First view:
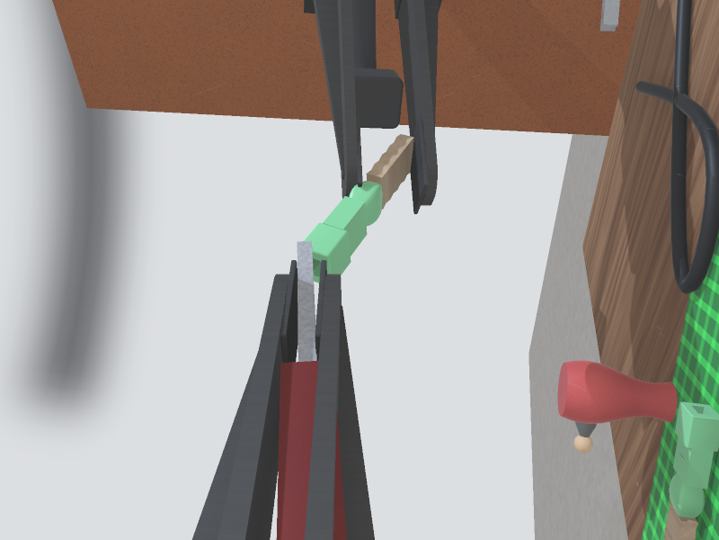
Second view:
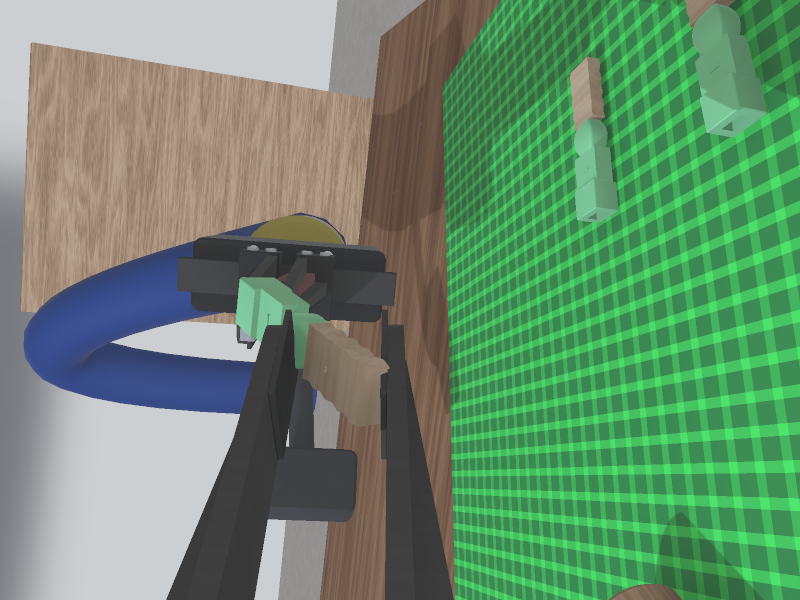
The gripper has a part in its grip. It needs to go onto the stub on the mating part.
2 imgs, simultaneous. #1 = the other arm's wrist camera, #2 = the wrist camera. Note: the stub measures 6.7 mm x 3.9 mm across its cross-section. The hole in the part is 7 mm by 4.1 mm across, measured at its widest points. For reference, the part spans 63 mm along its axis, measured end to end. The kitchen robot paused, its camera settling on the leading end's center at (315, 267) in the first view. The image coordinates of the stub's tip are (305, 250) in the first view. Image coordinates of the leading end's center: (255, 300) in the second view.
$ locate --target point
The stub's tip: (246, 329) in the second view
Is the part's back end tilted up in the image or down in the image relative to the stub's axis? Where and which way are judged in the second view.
down

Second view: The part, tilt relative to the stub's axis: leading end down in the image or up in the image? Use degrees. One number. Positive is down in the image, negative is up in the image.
-11.2

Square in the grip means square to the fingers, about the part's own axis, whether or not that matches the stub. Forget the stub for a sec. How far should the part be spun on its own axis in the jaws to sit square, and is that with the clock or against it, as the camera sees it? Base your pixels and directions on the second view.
9.9 degrees against the clock

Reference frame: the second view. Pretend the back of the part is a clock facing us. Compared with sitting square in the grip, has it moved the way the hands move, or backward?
It has moved the way the hands move, 9.9°.

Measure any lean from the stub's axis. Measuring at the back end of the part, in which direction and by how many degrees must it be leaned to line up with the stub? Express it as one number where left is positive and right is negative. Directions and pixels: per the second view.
+31.4°

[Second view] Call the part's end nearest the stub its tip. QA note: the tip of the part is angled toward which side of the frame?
Left

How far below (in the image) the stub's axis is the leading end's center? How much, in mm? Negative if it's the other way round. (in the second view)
-8

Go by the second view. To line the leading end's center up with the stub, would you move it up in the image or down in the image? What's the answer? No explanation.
down
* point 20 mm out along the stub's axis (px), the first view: (304, 211)
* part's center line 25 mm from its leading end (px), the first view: (356, 215)
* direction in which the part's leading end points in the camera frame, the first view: [-0.46, 0.65, -0.61]
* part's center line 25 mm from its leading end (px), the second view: (293, 331)
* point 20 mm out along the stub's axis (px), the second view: (229, 342)
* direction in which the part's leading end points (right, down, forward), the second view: [-0.53, -0.29, 0.80]
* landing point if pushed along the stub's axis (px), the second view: (257, 298)
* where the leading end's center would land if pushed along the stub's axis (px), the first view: (315, 275)

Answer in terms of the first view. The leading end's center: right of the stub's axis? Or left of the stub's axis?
right

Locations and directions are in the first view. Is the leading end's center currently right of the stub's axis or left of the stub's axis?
right
